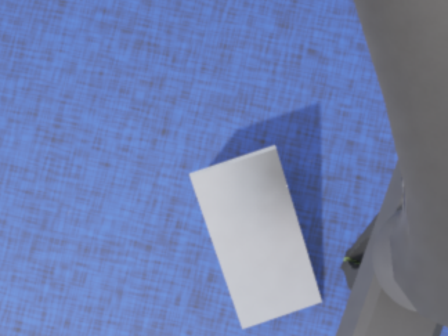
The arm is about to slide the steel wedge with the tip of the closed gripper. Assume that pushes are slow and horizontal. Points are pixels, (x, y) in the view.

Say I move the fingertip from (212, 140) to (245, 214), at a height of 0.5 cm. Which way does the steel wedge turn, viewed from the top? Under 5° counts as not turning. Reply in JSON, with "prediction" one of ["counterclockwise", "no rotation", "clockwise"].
{"prediction": "no rotation"}
